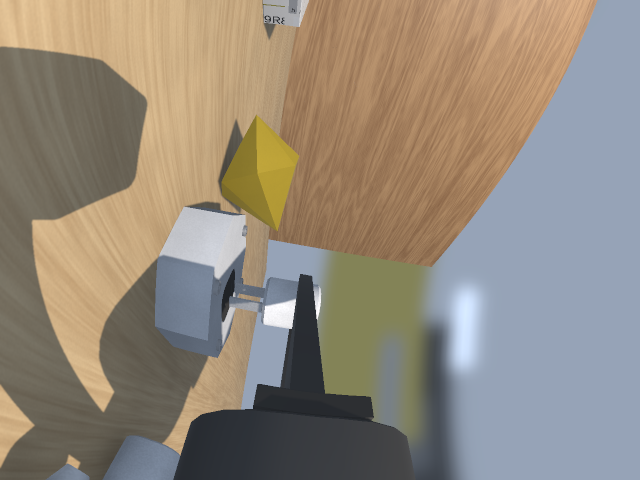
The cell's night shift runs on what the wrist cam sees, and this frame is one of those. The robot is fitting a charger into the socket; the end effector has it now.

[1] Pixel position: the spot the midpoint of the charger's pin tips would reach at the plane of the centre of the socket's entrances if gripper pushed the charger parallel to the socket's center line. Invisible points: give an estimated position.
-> (229, 293)
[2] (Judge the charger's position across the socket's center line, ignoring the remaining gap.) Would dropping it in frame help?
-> Yes
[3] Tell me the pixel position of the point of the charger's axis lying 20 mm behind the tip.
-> (266, 300)
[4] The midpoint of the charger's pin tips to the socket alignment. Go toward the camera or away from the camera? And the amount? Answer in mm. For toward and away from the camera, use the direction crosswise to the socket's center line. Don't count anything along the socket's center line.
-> Unclear from this view: somewhere between 12 mm toward and 2 mm away. I'd look again from closer, or from another side.
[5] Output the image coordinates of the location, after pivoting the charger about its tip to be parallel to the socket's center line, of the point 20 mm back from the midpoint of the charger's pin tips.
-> (266, 300)
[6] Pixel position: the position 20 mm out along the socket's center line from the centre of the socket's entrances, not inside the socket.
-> (263, 301)
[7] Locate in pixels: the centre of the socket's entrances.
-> (228, 295)
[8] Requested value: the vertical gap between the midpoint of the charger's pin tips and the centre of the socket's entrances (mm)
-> 2 mm
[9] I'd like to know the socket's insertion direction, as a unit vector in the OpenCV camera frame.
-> [-0.98, -0.18, -0.11]
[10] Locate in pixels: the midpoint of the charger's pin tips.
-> (231, 294)
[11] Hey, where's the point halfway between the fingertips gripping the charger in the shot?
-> (300, 298)
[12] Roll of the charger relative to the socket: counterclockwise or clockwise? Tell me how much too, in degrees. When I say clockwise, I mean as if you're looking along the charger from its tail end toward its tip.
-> clockwise, 2°
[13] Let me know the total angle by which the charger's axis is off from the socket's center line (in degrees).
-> 0°
